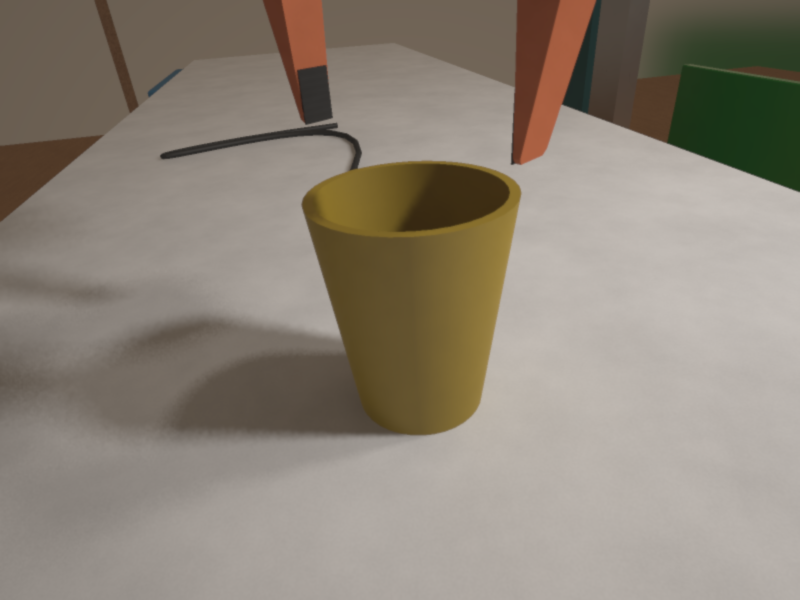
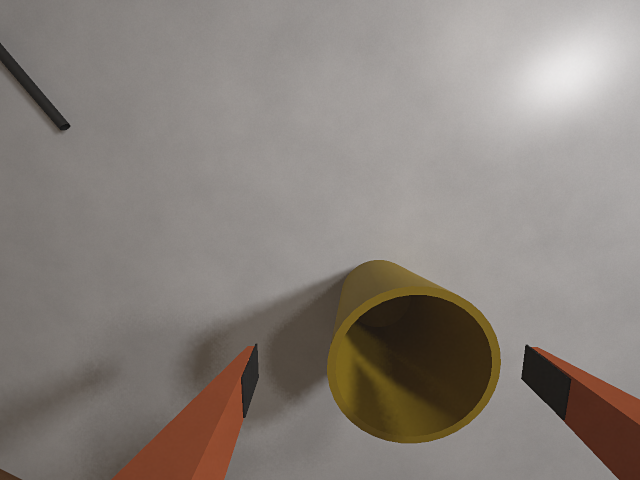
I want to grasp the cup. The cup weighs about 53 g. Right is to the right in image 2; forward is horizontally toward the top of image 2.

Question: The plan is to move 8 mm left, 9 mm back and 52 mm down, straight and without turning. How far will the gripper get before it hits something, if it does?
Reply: About 15 mm

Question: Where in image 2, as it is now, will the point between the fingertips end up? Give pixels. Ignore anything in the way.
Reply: (353, 320)

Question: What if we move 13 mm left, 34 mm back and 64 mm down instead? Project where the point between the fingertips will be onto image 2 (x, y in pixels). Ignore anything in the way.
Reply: (341, 351)

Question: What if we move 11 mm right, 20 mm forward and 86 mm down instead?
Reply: (379, 252)

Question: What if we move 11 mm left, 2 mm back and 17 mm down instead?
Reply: (354, 342)

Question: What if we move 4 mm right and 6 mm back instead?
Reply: (401, 377)

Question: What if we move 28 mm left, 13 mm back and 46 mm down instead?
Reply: (315, 333)

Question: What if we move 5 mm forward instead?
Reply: (390, 347)

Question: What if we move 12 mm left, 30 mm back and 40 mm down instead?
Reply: (345, 370)

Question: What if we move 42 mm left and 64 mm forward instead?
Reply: (265, 176)
